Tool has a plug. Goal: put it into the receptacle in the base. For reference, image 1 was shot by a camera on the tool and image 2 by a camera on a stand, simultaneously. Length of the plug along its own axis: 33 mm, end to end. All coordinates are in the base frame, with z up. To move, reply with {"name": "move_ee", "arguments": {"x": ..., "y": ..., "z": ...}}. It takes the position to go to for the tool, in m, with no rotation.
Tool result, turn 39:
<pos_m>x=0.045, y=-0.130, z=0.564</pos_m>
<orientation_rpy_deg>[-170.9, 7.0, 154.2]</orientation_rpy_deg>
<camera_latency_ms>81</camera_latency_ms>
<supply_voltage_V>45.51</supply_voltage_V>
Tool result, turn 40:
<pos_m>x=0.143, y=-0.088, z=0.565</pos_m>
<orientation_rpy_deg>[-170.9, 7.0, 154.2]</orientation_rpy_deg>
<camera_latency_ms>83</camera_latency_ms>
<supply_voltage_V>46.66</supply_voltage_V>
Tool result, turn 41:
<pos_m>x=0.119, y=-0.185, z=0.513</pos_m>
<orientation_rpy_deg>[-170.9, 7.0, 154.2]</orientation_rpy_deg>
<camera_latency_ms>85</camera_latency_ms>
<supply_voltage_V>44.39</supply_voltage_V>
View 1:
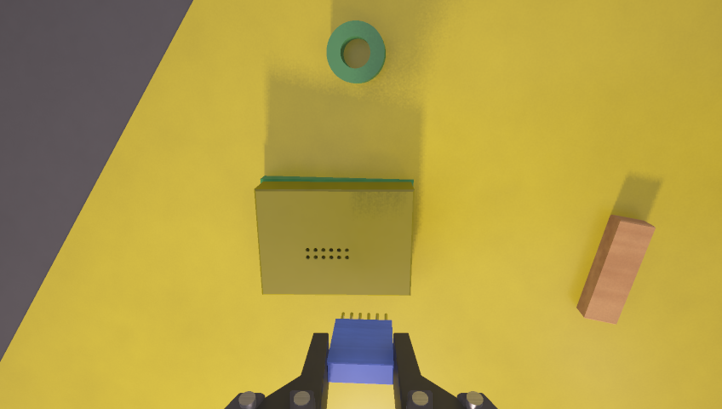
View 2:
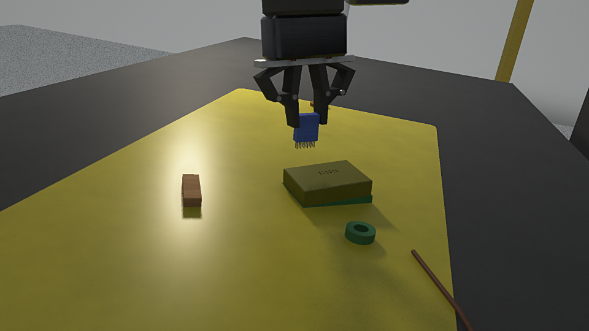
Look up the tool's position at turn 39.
x=0.045, y=-0.130, z=0.564
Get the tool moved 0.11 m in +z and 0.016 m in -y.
{"name": "move_ee", "arguments": {"x": 0.119, "y": -0.201, "z": 0.623}}
